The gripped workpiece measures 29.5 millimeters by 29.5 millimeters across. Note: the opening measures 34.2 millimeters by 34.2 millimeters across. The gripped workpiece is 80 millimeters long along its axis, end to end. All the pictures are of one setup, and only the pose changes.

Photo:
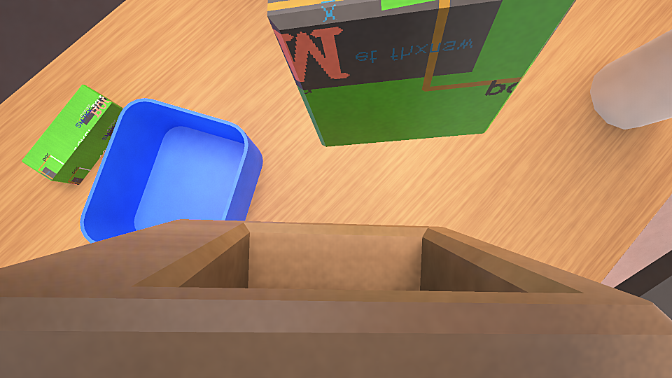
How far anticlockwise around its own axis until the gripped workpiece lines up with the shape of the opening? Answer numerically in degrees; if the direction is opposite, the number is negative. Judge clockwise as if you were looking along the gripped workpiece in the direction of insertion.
12
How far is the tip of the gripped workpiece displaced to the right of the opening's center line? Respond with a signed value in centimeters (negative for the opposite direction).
0.78
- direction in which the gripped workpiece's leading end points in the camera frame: [0.03, 0.95, -0.30]
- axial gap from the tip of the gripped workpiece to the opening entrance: 2.08 cm

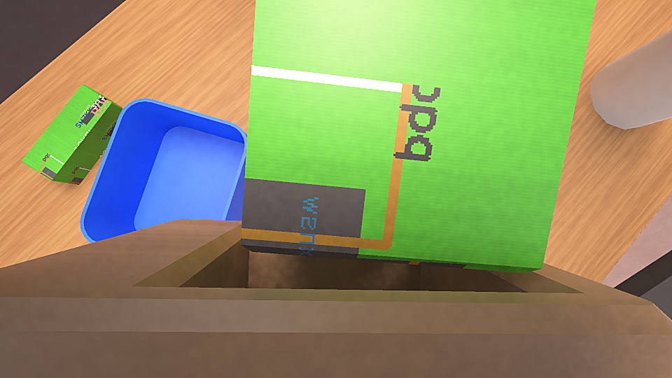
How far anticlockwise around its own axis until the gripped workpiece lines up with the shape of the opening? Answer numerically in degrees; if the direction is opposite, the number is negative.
0
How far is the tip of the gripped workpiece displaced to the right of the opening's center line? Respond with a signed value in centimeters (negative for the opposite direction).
0.33
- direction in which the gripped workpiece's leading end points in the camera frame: [-0.10, 0.99, 0.14]
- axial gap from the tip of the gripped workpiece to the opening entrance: 0.25 cm

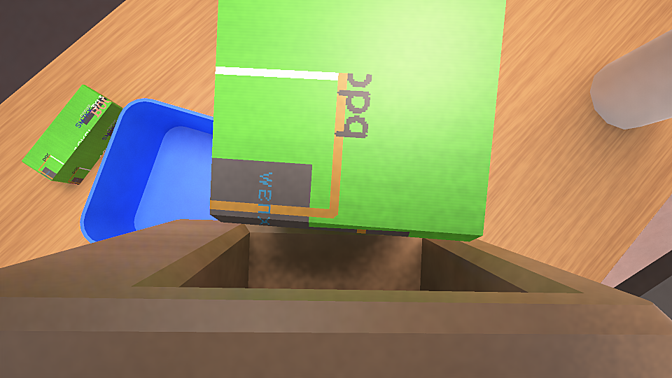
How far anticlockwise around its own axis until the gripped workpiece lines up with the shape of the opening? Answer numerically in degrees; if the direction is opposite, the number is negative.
7
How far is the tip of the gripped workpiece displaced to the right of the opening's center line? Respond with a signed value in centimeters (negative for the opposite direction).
-0.03
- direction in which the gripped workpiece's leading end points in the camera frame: [-0.07, 1.00, 0.06]
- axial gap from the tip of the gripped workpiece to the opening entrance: 0.38 cm

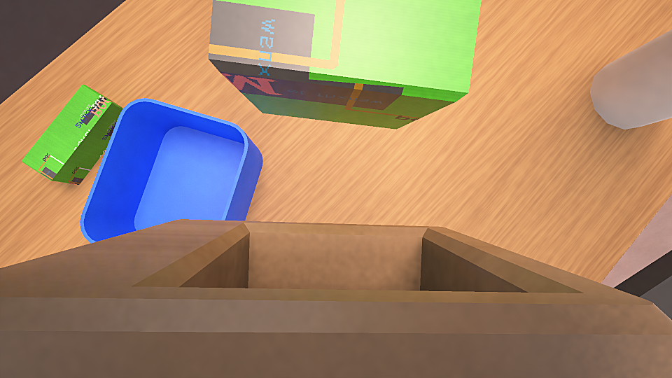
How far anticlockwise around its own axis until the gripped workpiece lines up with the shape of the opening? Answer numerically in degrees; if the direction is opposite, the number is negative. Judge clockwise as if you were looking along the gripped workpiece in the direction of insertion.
0
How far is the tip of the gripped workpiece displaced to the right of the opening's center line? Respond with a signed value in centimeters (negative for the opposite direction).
-0.26
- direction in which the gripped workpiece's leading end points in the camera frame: [-0.11, 0.99, 0.07]
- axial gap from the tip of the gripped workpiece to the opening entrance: 2.04 cm

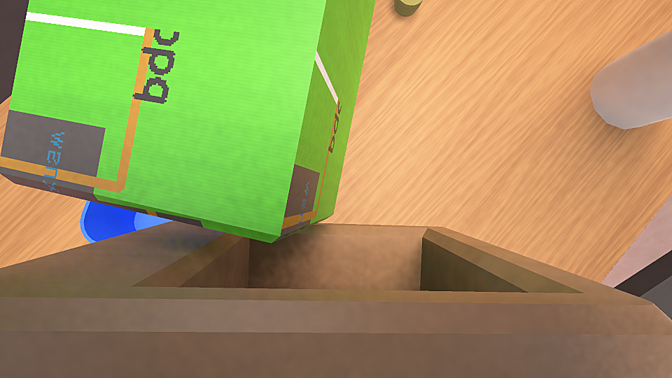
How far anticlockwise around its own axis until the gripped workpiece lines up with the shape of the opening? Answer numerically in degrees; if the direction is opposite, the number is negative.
12
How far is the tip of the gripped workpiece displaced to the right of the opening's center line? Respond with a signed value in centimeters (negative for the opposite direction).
-1.86
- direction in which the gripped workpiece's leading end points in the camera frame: [-0.19, 0.98, 0.01]
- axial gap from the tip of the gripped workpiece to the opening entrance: 0.47 cm
